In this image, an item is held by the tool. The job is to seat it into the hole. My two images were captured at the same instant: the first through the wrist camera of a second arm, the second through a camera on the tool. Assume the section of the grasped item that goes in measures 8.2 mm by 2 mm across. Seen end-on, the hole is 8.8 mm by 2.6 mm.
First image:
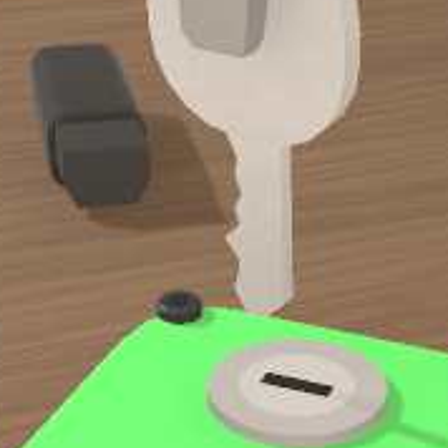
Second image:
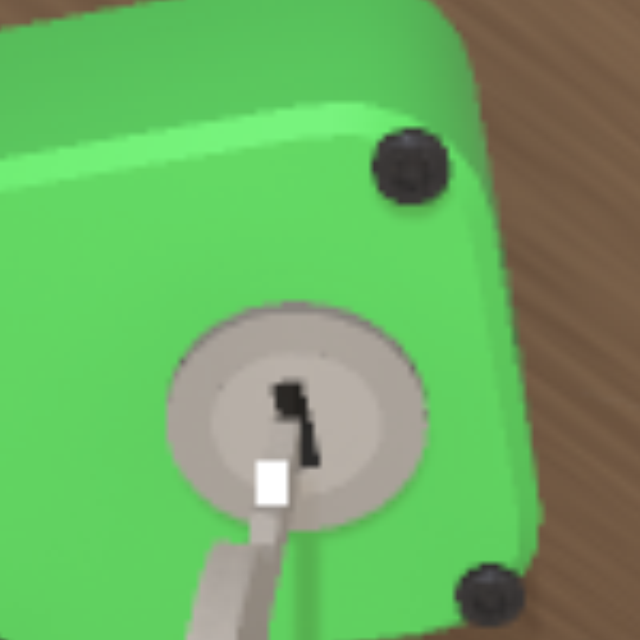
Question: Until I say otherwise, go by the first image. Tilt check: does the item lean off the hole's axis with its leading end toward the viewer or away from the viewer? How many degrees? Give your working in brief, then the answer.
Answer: If it were straight, the item would be seen about 60° from end-on
It's seen about 55° from end-on
Its rear end leans 60 - 55 = 5° toward the viewer, so its leading end points away from the viewer
=> away, 5°
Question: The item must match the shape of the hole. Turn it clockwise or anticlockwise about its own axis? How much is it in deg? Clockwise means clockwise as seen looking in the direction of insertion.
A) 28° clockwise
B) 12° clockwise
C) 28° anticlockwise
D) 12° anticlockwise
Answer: D
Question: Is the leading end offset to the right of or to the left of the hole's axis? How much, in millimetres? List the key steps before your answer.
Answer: Leading end at (259, 311), hole at (297, 384)
Gap along the axis ≈ 8.8 mm
Pushed straight in, it lands at (258, 373)
Its miss has a component of 38.5 px to the left
Scale that way ≈ 8.19 px/mm
Offset = 38.5 / 8.19 = 4.7 mm
=> left, 4.7 mm
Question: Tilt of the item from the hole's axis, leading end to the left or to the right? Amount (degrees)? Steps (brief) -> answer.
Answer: Leading end at (259, 311)
30 mm back along its center line: (252, 81)
If it were straight, that would be at (263, 71)
The difference has a component of 10.6 px to the left
At about 9.28 px/mm, that's 10.6 / 9.28 = 1.1 mm
Its rear end leans asin(1.1 / 30) = 2° that way, so its leading end points to the right
=> right, 2°
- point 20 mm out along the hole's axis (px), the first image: (302, 237)
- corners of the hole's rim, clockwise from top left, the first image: (267, 372), (334, 386), (327, 397), (259, 382)
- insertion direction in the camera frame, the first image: [-0.01, 0.84, 0.53]
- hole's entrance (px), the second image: (296, 425)
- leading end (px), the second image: (289, 431)
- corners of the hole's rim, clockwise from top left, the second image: (270, 384), (301, 379), (321, 465), (290, 470)
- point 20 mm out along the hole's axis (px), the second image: (290, 571)
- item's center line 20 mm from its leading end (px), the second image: (254, 589)
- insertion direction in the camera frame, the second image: [0.06, -0.56, 0.83]
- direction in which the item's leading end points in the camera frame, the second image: [0.16, -0.57, 0.81]
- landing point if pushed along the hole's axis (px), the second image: (291, 372)
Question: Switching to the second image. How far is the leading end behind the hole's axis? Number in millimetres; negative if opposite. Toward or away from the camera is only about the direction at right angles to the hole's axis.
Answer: -5.2
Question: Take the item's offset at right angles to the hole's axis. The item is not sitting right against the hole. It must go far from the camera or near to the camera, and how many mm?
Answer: Far from the camera, by 5.2 mm.
